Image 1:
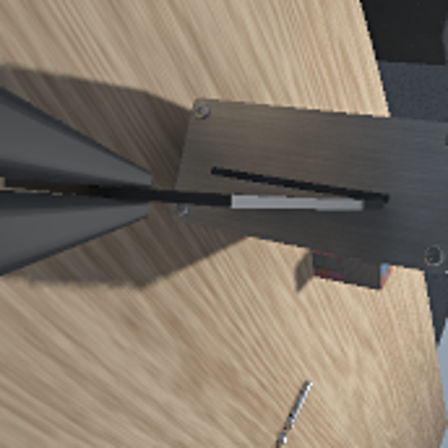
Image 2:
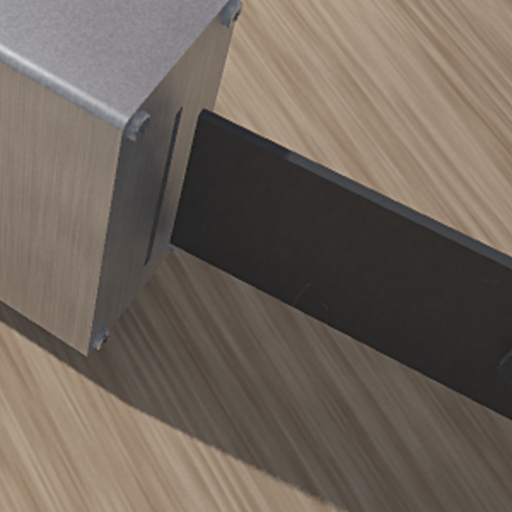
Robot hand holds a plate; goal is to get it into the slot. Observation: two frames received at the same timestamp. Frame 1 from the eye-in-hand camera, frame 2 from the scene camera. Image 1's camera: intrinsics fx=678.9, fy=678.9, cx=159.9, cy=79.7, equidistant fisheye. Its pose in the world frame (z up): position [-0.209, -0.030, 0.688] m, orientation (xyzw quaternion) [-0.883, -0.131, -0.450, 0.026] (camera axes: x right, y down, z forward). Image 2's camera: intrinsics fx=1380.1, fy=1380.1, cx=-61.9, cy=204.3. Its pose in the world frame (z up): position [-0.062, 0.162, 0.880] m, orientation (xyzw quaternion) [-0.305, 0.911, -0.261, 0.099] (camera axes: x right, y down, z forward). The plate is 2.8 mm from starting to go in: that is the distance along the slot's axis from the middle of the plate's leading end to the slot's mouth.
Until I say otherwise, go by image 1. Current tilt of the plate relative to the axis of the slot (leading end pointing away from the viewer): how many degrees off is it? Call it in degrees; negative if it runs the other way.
-1

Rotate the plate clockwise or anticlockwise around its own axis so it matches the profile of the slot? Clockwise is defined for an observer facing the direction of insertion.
clockwise

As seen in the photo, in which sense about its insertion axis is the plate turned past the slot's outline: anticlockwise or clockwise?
anticlockwise

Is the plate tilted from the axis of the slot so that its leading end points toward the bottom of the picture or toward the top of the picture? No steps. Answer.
up

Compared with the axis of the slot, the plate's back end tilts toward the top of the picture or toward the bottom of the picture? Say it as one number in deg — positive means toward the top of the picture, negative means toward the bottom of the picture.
-5

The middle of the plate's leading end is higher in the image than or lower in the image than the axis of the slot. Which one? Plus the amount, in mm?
lower, 6 mm

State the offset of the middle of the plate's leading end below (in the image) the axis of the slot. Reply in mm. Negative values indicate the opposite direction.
6
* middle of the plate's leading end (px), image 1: [289, 200]
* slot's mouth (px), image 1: [294, 184]
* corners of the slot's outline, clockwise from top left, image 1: [212, 166], [389, 194], [387, 203], [210, 174]
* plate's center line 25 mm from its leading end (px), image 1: [254, 199]
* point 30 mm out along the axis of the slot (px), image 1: [257, 172]
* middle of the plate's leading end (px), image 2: [184, 181]
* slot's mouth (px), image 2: [161, 193]
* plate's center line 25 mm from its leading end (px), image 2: [275, 227]
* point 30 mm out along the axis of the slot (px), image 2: [266, 254]
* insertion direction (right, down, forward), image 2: [-0.79, -0.50, 0.34]
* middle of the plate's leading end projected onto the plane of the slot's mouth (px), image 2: [175, 175]
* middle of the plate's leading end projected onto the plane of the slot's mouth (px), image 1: [292, 201]

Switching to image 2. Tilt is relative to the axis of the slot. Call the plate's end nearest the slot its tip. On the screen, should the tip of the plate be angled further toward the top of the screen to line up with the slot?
Yes

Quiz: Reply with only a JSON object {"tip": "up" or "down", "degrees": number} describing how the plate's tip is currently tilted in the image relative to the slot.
{"tip": "down", "degrees": 4}

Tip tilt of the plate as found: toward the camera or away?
As found, the tip is tilted 4° toward the camera.
